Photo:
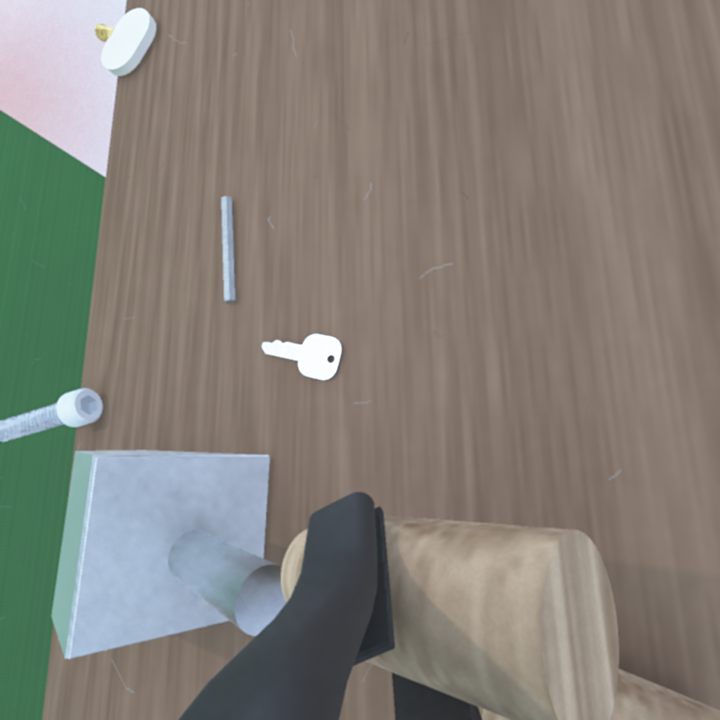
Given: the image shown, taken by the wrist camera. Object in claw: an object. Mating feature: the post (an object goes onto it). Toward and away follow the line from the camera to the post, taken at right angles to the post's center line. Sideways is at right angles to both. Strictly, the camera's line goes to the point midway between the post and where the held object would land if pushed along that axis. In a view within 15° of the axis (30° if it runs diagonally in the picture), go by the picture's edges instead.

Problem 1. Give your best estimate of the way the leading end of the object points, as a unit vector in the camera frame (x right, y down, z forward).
[-0.69, 0.20, 0.69]
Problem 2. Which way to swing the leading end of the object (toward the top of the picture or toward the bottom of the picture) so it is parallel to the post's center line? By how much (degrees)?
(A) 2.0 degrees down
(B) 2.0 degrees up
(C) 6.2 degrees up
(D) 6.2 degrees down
C
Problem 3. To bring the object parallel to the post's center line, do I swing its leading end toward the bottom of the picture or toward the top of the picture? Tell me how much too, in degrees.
up, 6.2 degrees
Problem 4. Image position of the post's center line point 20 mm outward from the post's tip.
(302, 622)
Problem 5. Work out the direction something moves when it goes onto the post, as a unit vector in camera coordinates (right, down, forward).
[-0.63, 0.14, 0.77]
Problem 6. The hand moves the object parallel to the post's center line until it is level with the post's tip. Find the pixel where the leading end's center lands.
(292, 560)
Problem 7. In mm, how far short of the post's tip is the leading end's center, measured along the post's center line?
12 mm
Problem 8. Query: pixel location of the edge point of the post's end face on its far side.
(288, 610)
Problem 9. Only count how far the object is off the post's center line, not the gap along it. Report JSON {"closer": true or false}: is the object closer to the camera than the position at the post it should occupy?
{"closer": false}
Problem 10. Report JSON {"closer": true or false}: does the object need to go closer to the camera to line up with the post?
{"closer": true}
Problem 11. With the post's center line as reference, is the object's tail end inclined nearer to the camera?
no
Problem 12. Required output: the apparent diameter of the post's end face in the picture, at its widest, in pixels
75 px
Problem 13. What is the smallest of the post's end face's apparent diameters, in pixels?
54 px
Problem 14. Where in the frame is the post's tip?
(265, 599)
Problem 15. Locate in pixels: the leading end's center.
(314, 569)
